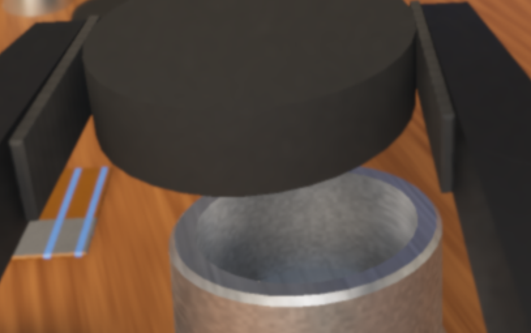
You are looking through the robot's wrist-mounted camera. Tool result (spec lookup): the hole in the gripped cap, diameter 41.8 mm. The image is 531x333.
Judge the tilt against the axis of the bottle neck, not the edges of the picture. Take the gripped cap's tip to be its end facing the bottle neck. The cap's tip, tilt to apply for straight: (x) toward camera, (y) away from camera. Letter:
x
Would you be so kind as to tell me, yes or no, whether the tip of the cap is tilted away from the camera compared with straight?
Yes
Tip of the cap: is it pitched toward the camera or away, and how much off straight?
Away, 10°
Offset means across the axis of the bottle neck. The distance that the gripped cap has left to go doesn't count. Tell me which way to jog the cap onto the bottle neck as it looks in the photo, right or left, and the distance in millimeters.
Right, 6.3 millimeters
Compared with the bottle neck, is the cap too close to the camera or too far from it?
Too far
